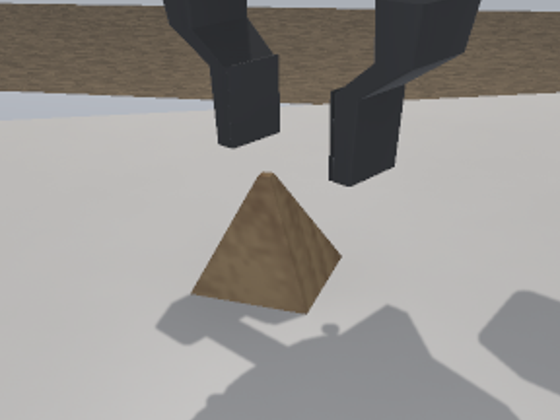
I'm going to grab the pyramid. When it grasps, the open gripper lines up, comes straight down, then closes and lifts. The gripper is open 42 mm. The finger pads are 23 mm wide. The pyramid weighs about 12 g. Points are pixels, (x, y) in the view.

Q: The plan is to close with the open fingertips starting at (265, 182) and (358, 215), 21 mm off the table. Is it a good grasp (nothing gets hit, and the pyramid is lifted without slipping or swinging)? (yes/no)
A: no
